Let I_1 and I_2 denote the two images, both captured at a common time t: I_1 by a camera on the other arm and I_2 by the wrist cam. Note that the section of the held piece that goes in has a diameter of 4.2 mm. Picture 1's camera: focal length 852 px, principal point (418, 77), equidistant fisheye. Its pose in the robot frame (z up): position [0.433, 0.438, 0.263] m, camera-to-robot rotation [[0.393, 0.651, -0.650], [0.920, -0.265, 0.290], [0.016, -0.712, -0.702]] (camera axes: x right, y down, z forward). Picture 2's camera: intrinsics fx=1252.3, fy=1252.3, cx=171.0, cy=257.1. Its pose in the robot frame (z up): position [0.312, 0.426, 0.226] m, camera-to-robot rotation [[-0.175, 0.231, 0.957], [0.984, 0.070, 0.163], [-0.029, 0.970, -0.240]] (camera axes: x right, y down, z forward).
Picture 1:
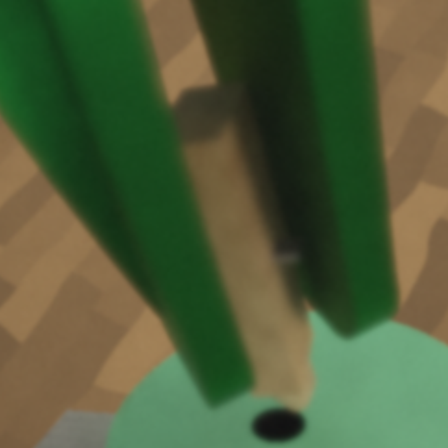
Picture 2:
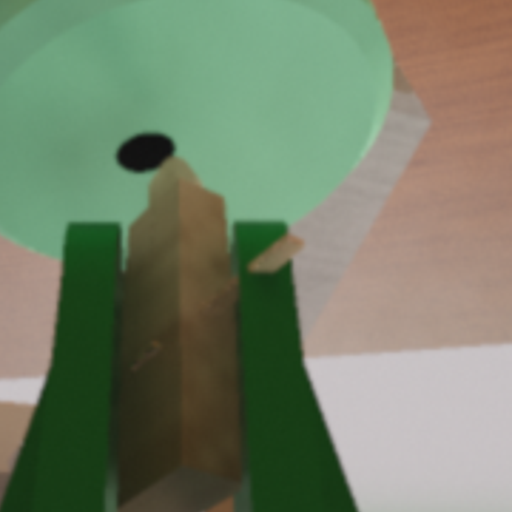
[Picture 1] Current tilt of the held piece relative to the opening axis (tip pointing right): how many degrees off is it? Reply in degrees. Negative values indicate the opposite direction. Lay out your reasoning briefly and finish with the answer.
Tip at (298, 403)
20 mm back along its center line: (230, 211)
If it were straight, that would be at (278, 193)
The difference has a component of 48.9 px left
At about 13.77 px/mm, that's 48.9 / 13.77 = 3.6 mm
Its back end leans asin(3.6 / 20) = 10° that way, so its tip points right
Answer: 10

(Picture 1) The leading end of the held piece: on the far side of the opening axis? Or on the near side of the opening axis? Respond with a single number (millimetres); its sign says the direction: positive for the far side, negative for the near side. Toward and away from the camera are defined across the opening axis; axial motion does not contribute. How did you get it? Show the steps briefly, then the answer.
Picture 1: tip at (298, 403), opening at (278, 424)
Picture 2: tip at (175, 164), opening at (145, 152)
Let g be the gap along the axis, d the offset away from picture 1's camera, and s the offset to the right in picture 1
s ≈ 1.9 mm
In picture 1 it looks 1.7 mm out along the axis: 0.75 g + 0.67 d - 0.01 s = 1.7
In picture 2 it looks 1.4 mm out along the axis: 0.76 g - 0.57 d + 0.3 s = 1.4
Solving: g = 1.6 mm, d = 0.7 mm
Answer: 0.7

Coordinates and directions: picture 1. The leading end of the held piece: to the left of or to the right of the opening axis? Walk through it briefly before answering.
Tip at (298, 403), opening at (278, 424)
Gap along the axis ≈ 1.6 mm
Pushed straight in, it lands at (300, 417)
Its miss has a component of 22.3 px right
Scale that way ≈ 11.72 px/mm
Offset = 22.3 / 11.72 = 1.9 mm
Answer: Right

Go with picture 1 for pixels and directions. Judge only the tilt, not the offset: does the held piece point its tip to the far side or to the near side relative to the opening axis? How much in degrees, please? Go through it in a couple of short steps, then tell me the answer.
If it were straight, the held piece would be seen about 50° from end-on
It's seen about 46° from end-on
Its back end leans 50 - 46 = 4° to the near side, so its tip points to the far side
Answer: Far side, 4°
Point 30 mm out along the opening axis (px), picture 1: (243, 91)
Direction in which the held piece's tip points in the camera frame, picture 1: [0.16, 0.89, 0.42]
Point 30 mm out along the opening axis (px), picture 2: (231, 501)
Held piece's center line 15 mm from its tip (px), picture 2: (176, 328)
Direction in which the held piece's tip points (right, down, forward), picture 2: [0.00, -0.81, 0.58]
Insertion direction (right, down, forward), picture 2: [-0.19, -0.79, 0.58]
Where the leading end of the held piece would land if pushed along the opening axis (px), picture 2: (171, 148)
